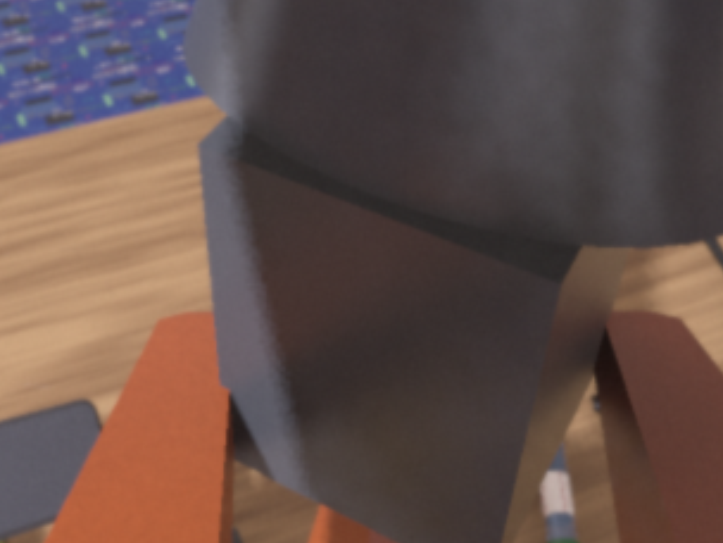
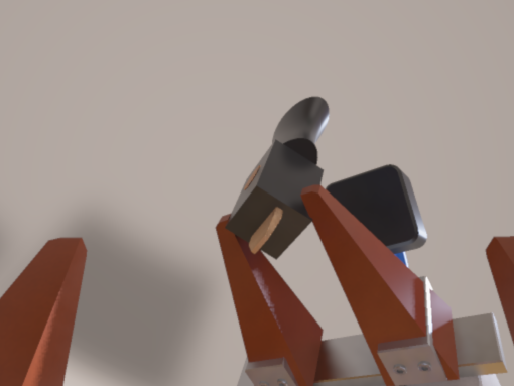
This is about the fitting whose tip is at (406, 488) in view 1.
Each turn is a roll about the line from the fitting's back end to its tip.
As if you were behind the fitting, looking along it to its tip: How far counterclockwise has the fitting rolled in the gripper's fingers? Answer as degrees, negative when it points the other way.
-30
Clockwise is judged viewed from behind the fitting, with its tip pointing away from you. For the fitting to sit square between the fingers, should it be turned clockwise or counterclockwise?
counterclockwise
